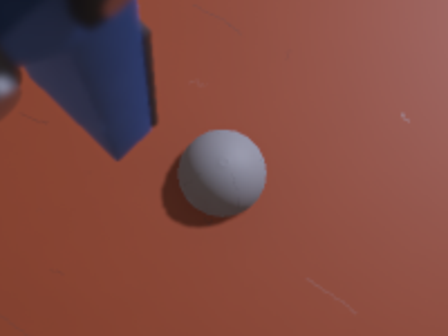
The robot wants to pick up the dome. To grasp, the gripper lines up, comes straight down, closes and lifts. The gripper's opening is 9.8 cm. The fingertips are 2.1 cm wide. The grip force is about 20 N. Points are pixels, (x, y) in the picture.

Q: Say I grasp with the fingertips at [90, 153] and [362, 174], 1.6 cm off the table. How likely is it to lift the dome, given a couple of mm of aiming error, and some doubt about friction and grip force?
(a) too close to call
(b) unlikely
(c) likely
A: b
